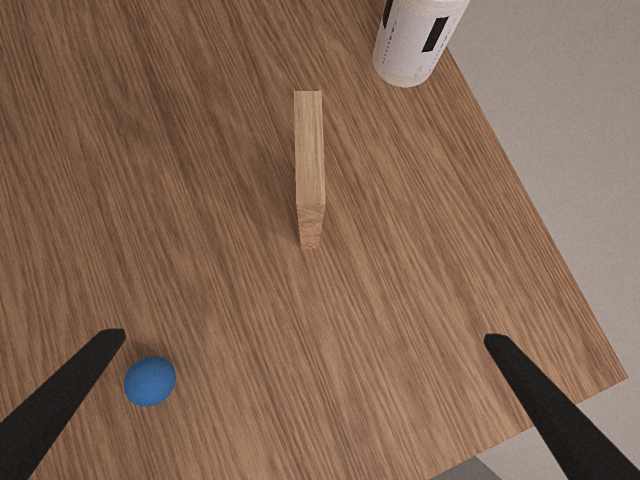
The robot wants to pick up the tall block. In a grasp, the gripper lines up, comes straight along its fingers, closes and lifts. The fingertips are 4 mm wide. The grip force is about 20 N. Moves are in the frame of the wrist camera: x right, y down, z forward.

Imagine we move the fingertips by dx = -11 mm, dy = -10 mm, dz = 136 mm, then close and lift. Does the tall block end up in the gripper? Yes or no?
No

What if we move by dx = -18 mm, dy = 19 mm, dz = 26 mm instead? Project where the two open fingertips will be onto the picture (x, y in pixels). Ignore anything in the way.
[115, 370] and [397, 372]

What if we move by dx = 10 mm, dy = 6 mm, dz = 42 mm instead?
[211, 319] and [459, 323]

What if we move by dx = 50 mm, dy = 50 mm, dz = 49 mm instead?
[316, 424] and [549, 425]

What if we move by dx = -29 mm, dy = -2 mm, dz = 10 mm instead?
[47, 317] and [373, 322]

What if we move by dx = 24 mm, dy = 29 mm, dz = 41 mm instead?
[248, 381] and [497, 383]

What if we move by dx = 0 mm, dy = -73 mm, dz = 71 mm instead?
[209, 136] and [414, 142]
